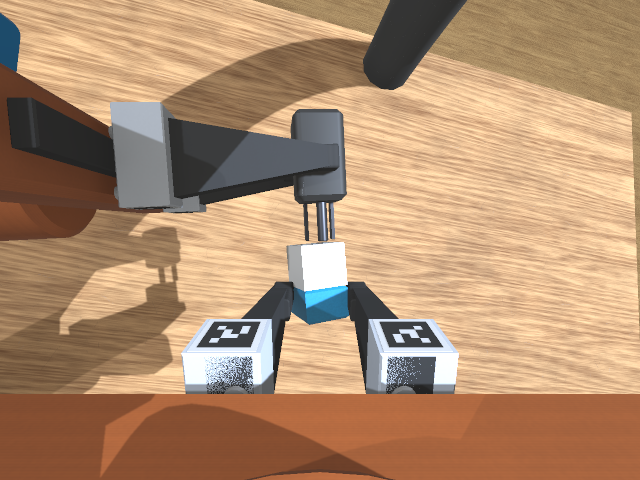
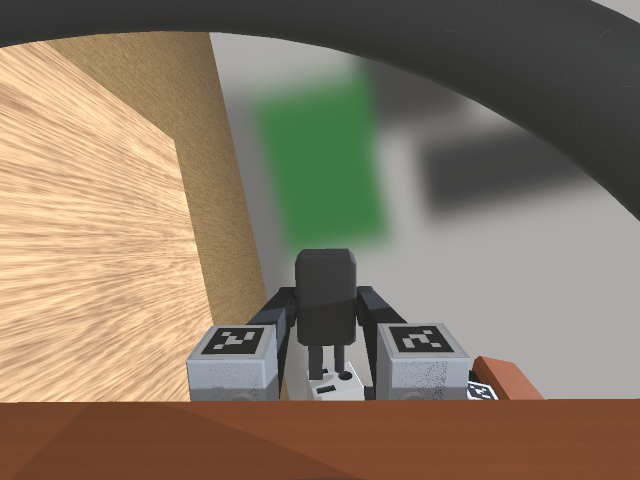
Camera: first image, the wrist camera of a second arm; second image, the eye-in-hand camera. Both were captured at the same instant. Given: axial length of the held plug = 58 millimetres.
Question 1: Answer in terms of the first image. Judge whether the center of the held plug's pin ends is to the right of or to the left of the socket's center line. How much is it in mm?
right, 4 mm
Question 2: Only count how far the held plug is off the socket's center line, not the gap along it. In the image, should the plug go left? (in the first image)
Yes
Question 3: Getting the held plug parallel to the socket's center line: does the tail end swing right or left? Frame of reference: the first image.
left
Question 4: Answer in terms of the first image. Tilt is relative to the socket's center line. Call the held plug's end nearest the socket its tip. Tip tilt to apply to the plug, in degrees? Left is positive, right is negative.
-2°
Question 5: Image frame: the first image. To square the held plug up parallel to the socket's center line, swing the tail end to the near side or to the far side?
far side
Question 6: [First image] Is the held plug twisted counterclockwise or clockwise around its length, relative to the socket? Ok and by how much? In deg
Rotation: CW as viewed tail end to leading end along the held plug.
clockwise, 14°
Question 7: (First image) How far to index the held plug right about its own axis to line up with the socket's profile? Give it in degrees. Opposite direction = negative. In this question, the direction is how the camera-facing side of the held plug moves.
14
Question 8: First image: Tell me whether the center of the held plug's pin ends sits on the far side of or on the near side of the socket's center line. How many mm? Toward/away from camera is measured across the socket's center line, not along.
far side, 3 mm
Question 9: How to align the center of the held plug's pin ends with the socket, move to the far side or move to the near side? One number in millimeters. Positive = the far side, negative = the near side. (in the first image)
-3
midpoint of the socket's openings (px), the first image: [313, 243]
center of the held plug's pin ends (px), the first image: [321, 240]
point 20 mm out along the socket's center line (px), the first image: [310, 200]
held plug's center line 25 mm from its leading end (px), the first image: [318, 187]
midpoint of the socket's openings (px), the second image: [333, 378]
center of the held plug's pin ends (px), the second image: [327, 370]
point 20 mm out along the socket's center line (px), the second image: [331, 339]
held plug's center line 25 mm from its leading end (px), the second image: [326, 322]
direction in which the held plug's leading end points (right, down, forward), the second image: [0.02, 0.98, 0.20]
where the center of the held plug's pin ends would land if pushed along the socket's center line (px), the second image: [327, 372]
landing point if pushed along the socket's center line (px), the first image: [321, 242]
